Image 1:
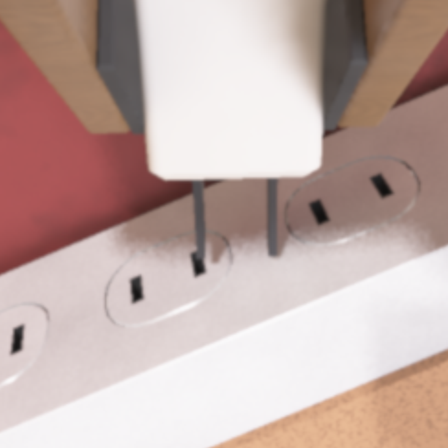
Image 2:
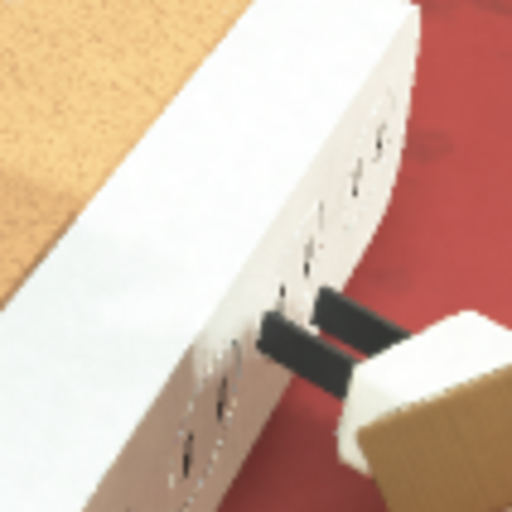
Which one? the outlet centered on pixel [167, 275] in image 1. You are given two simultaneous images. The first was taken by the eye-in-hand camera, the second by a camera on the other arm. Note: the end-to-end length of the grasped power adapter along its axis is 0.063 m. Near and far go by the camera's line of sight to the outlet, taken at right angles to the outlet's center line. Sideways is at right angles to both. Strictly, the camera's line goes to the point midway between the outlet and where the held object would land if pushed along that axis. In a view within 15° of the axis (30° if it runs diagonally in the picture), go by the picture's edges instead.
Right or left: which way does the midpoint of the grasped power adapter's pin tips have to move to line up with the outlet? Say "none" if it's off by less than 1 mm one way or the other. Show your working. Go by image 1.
Tip at (236, 248), outlet at (167, 275)
Gap along the axis ≈ 3.6 mm
Pushed straight in, it lands at (243, 261)
Its miss has a component of 73.6 px right
Scale that way ≈ 5.41 px/mm
Offset = 73.6 / 5.41 = 13.6 mm
Answer: Left
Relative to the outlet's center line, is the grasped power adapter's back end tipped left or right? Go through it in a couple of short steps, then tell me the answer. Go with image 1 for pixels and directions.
Tip at (236, 248)
30 mm back along its center line: (233, 99)
If it were straight, that would be at (170, 117)
The difference has a component of 63.6 px right
At about 6.2 px/mm, that's 63.6 / 6.2 = 10.3 mm
Its back end leans asin(10.3 / 30) = 20° that way, so its tip points left
Answer: Right
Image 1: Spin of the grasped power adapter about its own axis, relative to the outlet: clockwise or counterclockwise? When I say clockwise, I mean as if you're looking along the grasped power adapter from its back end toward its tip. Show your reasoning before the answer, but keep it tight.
Across its tip, its midline runs from (197, 249) to (275, 247)
Matched to the outlet, that would run from (197, 253) to (275, 243)
So it's rolled about 9° clockwise
Answer: Clockwise
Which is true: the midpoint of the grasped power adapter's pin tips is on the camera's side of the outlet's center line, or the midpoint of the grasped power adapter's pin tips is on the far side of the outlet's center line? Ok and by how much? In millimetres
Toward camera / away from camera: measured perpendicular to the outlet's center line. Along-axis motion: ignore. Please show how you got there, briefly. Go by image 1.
Image 1: tip at (236, 248), outlet at (167, 275)
Image 2: tip at (288, 315), outlet at (294, 281)
Let g be the gap along the axis, d the offset away from image 1's camera, and s the offset to the right in image 1
s ≈ 13.6 mm
In image 1 it looks -2.3 mm out along the axis: 0.79 g + 0.62 d - 0.04 s = -2.3
In image 2 it looks 4.9 mm across the axis (down is positive): 0.68 d + 0.73 s = 4.9
Solving: g = 3.6 mm, d = -7.4 mm
Answer: 7.4 mm to the camera's side
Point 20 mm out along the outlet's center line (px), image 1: (121, 198)
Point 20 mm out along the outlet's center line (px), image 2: (423, 317)
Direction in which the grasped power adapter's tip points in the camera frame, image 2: [-0.79, -0.44, 0.43]
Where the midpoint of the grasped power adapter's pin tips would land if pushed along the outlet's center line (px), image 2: (264, 308)
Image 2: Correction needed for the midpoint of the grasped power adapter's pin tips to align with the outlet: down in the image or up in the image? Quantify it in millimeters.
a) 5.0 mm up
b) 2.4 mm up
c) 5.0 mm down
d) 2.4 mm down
a
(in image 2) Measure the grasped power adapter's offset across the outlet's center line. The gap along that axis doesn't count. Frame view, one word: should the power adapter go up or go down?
up
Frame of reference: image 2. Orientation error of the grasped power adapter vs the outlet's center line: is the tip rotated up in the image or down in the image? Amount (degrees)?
13° up
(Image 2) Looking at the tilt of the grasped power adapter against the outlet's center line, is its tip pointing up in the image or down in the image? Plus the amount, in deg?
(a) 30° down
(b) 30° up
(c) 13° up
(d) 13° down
c
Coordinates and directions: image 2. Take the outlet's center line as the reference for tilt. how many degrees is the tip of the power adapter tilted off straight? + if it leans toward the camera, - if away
-16°
